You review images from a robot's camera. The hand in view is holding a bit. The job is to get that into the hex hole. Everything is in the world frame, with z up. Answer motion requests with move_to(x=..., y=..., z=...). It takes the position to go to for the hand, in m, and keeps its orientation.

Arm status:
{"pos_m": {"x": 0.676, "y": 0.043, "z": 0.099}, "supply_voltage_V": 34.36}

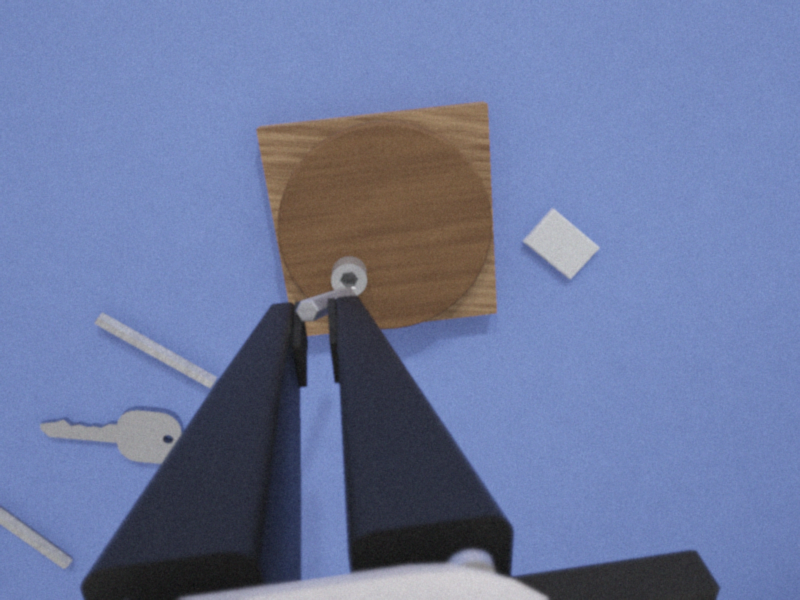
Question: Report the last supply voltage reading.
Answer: 34.36 V
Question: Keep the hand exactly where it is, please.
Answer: move_to(x=0.676, y=0.043, z=0.099)
